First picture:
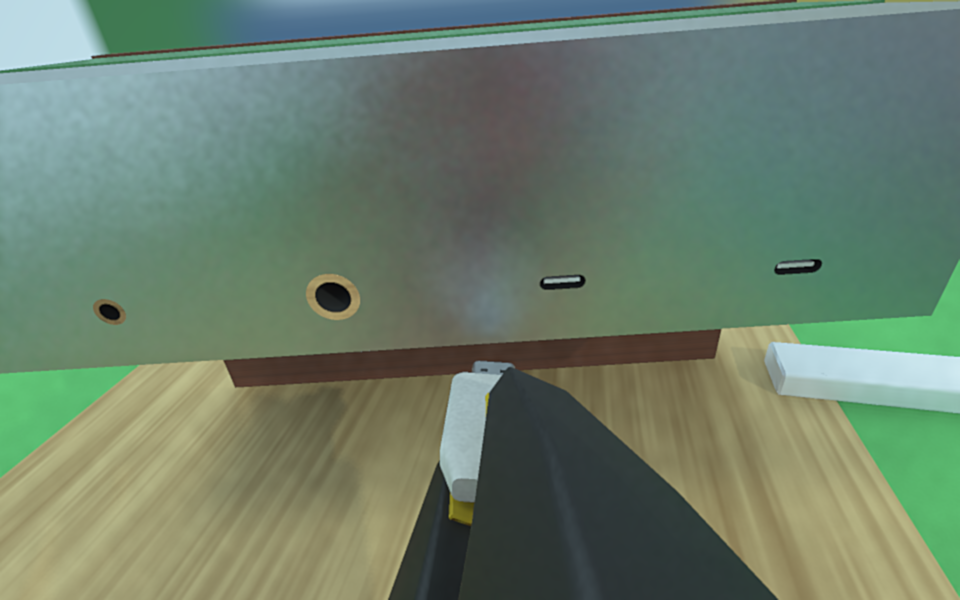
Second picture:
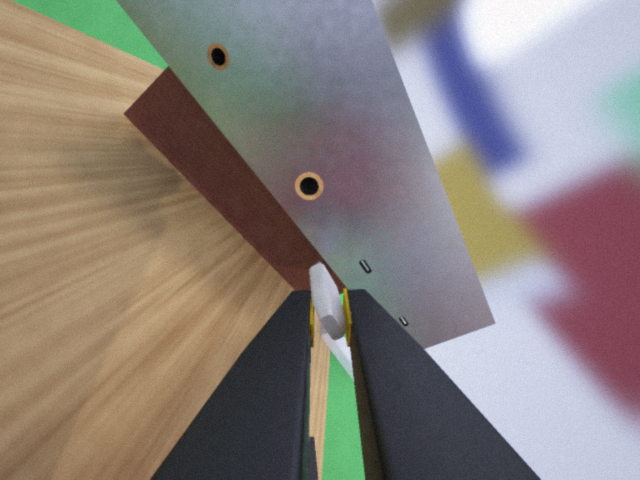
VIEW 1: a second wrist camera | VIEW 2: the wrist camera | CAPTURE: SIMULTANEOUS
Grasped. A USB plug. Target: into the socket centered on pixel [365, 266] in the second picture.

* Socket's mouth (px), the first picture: [562, 282]
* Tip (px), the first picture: [493, 367]
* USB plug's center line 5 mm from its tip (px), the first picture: [493, 381]
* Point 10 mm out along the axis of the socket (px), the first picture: [571, 310]
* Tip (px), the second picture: [321, 269]
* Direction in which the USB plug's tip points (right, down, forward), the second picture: [-0.09, -0.41, 0.91]
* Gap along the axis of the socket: 6.3 mm
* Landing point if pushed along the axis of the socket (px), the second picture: [321, 260]
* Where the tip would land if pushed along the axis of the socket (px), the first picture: [492, 347]
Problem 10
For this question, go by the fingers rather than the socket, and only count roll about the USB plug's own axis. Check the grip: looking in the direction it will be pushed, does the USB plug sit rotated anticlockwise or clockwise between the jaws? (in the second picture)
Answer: It sits rotated anticlockwise between the jaws.
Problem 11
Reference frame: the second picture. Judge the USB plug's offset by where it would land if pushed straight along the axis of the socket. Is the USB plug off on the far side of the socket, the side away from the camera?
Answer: No
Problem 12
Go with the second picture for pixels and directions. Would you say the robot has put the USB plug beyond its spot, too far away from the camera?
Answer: No
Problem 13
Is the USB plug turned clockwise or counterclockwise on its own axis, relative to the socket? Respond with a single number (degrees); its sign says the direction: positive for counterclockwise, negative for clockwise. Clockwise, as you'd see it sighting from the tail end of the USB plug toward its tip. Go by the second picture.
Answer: -7
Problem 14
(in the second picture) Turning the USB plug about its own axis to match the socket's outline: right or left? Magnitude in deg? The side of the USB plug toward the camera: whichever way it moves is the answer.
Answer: 7 deg left
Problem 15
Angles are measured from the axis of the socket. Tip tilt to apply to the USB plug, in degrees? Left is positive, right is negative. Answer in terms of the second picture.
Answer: -6°
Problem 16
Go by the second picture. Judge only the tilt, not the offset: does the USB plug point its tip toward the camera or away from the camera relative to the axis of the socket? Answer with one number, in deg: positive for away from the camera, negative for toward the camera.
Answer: 5
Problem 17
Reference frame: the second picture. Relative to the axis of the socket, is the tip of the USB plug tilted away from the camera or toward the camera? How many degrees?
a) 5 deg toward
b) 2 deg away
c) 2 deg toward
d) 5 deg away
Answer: d
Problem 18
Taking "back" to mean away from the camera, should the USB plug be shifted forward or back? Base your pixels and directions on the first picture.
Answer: forward
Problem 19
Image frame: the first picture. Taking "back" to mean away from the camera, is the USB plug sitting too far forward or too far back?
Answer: too far back
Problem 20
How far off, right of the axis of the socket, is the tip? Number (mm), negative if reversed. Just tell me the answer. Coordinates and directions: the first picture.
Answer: -15.7
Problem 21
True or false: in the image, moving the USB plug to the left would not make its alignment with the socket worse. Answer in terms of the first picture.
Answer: False
